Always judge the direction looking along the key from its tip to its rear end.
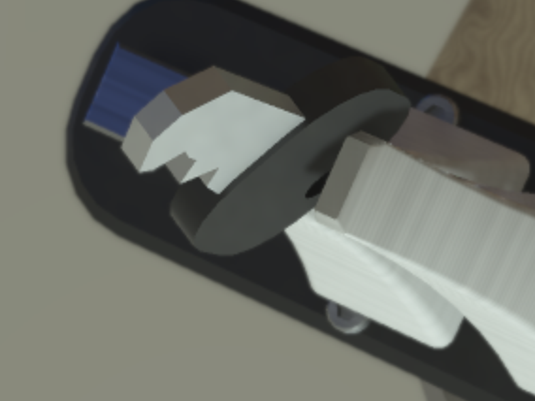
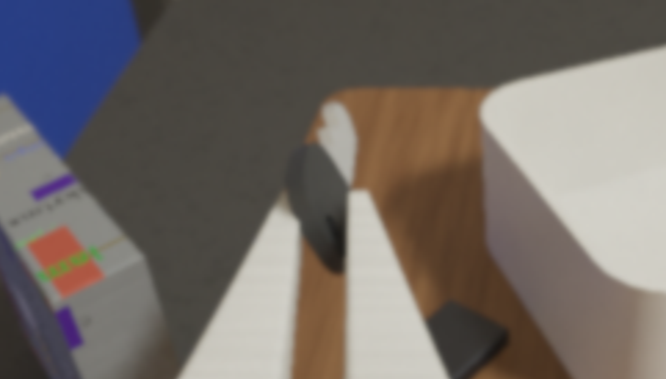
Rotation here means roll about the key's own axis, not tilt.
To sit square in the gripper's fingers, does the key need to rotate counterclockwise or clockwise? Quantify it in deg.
28° counterclockwise
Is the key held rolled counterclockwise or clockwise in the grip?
clockwise
